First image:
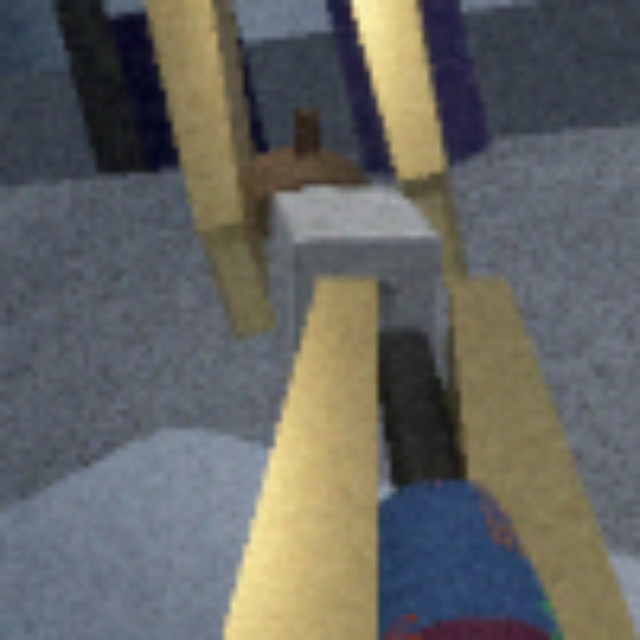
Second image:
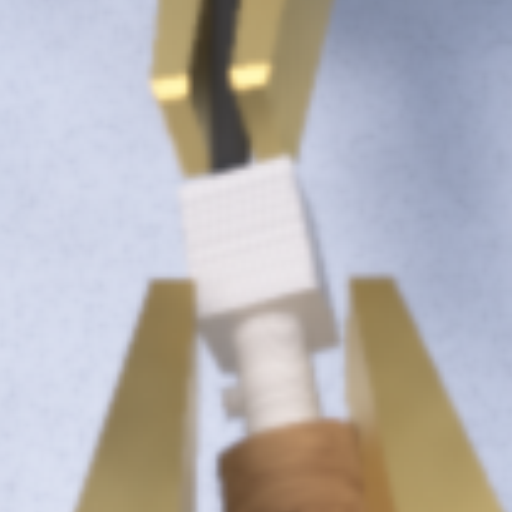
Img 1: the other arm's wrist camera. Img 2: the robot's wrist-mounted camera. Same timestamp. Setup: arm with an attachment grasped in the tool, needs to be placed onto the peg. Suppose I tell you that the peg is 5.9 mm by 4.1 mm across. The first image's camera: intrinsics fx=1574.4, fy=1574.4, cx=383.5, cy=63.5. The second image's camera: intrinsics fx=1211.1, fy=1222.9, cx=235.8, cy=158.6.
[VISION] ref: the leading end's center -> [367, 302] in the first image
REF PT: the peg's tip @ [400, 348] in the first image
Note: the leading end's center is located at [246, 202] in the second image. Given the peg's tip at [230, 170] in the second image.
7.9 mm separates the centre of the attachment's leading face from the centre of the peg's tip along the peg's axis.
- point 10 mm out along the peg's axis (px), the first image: [393, 315]
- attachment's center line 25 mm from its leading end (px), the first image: [332, 238]
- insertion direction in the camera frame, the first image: [0.06, 0.16, -0.99]
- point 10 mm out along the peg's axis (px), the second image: [230, 228]
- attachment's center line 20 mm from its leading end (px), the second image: [267, 326]
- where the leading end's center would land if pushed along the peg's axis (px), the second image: [246, 157]
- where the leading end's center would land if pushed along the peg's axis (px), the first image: [372, 327]
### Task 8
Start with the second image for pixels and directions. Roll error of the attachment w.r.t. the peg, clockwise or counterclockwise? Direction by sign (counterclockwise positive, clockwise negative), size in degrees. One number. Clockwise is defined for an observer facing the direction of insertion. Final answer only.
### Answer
+2
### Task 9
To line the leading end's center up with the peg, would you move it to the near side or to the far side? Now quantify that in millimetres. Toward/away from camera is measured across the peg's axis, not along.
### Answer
3 mm to the far side
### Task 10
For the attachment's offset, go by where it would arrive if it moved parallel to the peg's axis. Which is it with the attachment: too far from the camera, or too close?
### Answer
Too close to the camera, 3 mm.
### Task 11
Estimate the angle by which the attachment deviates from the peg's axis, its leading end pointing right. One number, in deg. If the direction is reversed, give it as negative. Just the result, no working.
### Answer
-6
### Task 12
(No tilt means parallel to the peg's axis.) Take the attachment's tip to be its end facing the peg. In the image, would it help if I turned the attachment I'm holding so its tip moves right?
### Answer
Yes
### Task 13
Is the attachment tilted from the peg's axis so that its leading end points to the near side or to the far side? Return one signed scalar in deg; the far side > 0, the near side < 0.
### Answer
+1
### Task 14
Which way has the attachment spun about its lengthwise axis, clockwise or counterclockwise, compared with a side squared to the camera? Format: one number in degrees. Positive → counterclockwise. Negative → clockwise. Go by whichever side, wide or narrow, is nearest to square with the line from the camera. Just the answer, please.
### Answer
+9
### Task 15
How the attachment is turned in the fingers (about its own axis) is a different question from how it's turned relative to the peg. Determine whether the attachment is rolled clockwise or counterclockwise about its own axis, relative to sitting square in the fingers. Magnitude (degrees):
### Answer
15° counterclockwise
